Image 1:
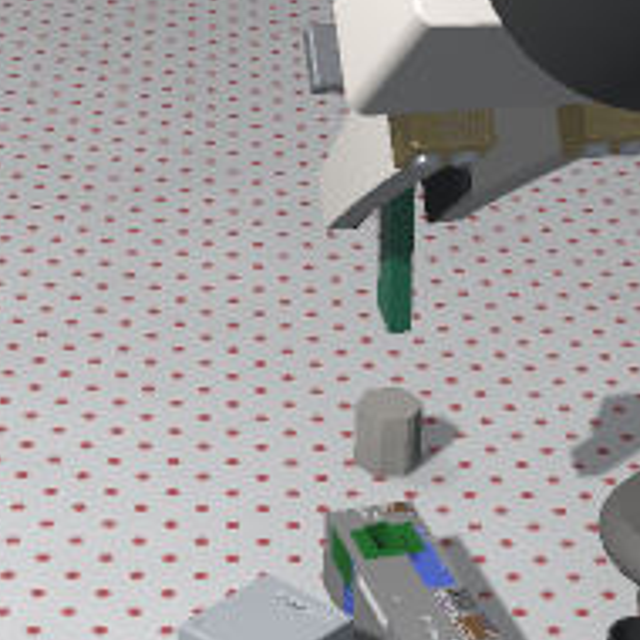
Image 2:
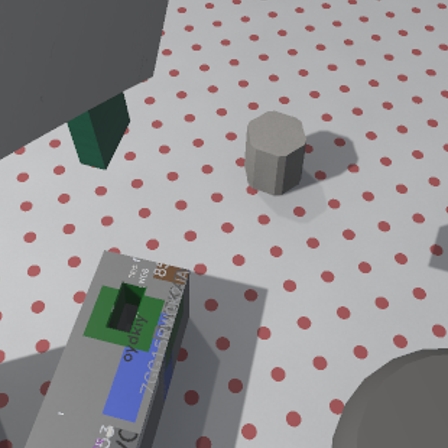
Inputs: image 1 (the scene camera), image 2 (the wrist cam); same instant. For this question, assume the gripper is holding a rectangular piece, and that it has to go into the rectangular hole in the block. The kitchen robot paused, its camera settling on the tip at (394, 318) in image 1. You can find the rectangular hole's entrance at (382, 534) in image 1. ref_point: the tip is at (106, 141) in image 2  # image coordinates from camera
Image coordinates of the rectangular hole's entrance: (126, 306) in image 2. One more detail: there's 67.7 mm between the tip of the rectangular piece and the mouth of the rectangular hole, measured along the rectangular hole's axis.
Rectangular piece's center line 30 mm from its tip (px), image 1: (396, 219)
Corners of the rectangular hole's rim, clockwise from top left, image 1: (364, 523), (385, 520), (401, 545), (379, 549)
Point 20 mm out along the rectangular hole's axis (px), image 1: (385, 472)
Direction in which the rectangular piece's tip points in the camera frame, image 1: [-0.06, 0.75, 0.66]
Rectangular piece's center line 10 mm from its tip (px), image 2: (97, 112)
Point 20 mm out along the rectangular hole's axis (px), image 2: (123, 262)
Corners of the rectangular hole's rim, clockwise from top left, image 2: (123, 281), (145, 286), (130, 331), (107, 326)
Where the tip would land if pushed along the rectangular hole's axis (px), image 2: (121, 314)
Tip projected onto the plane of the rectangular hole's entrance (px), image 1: (383, 539)
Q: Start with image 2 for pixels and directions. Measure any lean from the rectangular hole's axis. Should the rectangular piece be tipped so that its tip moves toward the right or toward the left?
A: Its tip should move toward the left.
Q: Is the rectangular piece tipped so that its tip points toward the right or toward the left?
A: Its tip points toward the right.
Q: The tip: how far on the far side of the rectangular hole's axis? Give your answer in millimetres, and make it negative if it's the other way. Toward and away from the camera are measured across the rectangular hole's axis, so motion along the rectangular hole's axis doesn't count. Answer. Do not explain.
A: -2.1
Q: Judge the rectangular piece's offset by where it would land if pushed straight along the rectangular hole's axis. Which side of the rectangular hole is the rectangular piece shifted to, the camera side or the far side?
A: The camera side, 2.1 mm.
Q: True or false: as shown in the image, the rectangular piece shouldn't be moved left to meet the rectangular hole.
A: True
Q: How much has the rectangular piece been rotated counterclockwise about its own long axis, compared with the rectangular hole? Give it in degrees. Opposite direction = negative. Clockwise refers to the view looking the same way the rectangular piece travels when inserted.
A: -5.4
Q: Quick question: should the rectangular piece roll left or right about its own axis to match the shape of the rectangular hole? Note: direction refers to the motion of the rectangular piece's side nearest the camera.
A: Right
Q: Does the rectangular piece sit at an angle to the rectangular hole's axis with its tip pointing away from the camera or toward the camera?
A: Away
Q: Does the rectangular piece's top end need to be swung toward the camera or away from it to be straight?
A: The top end needs to be swung away from the camera.
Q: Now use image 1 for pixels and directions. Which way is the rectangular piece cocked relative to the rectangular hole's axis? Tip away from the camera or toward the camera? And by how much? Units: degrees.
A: Away, 8.2°
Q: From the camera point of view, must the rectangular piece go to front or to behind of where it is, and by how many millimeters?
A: To behind, 2.6 mm
